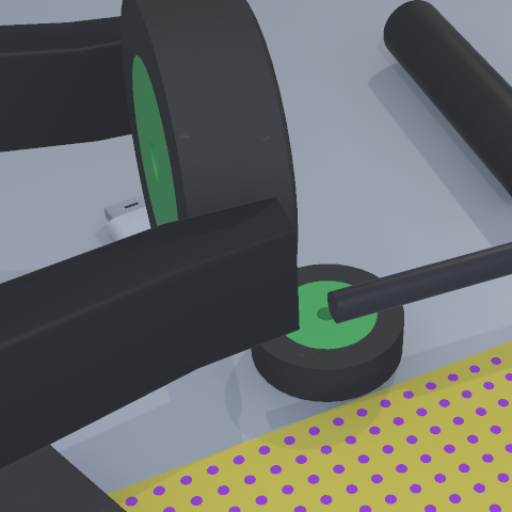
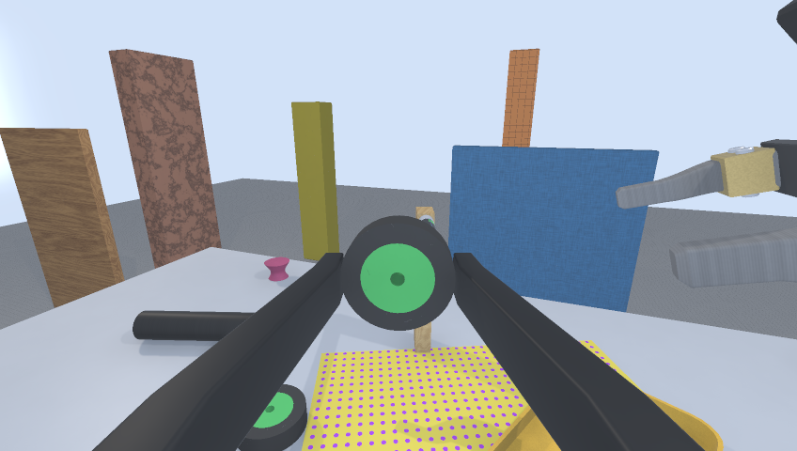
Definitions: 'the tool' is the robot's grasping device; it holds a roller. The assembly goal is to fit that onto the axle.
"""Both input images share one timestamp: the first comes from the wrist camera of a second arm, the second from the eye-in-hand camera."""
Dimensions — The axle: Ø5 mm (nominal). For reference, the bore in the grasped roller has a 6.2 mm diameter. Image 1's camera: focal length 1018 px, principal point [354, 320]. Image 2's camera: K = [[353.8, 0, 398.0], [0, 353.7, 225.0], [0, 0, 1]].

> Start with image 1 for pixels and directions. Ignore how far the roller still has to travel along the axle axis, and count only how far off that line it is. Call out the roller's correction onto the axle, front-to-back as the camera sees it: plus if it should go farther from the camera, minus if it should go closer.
-7 mm
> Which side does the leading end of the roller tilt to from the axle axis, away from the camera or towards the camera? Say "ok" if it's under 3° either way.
ok
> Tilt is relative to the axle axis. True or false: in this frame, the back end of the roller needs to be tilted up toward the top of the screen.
False
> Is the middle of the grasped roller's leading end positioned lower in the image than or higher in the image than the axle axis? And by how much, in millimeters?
27 mm higher
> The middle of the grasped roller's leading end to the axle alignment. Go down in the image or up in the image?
down
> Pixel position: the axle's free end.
[333, 307]
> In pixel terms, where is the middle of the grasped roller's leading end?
[251, 147]
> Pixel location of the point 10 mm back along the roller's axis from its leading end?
[187, 157]
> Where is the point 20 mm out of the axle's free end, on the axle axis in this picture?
[206, 343]
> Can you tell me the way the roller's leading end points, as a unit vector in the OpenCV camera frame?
[0.94, -0.20, 0.28]
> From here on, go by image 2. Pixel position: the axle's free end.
[444, 293]
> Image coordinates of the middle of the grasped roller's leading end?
[399, 266]
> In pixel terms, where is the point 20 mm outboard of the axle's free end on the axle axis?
[450, 315]
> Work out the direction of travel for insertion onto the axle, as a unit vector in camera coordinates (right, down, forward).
[0.00, -0.29, 0.96]
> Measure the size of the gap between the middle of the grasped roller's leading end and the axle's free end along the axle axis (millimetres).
4
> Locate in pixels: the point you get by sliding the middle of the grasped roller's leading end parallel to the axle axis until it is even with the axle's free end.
[399, 262]
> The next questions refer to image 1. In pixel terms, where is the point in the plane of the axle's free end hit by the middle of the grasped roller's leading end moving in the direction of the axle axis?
[278, 141]
